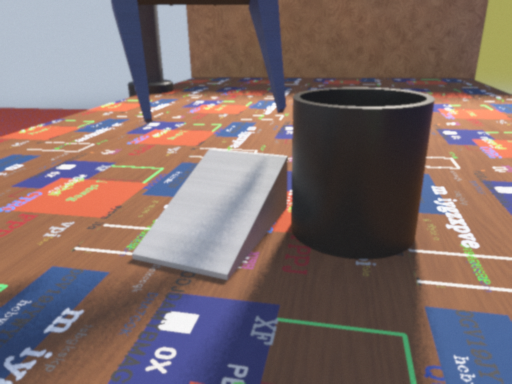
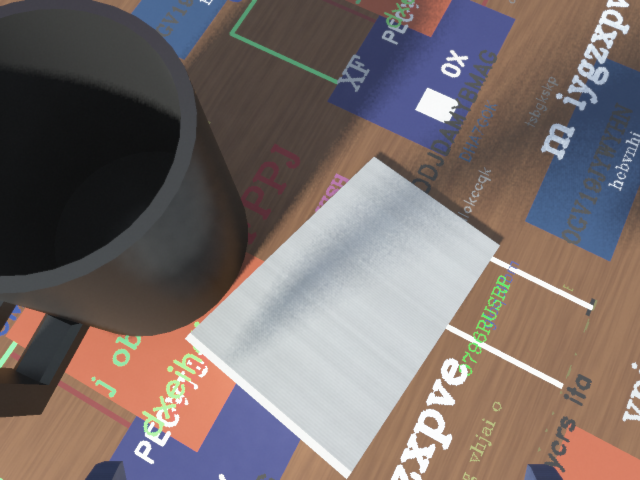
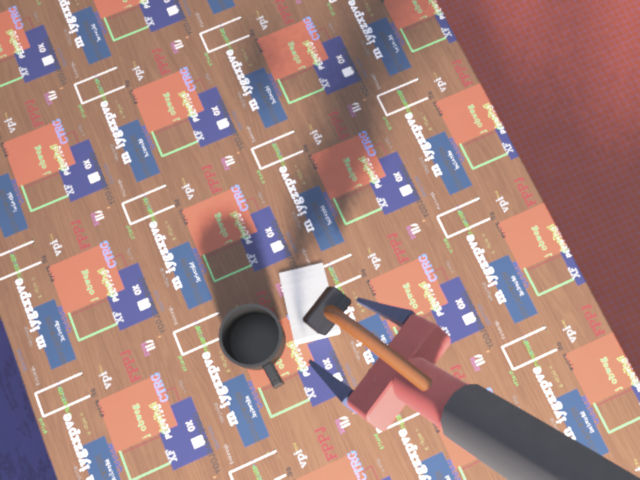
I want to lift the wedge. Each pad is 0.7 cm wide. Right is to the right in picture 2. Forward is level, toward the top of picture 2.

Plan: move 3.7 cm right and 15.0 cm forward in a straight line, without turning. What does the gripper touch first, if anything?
The mug
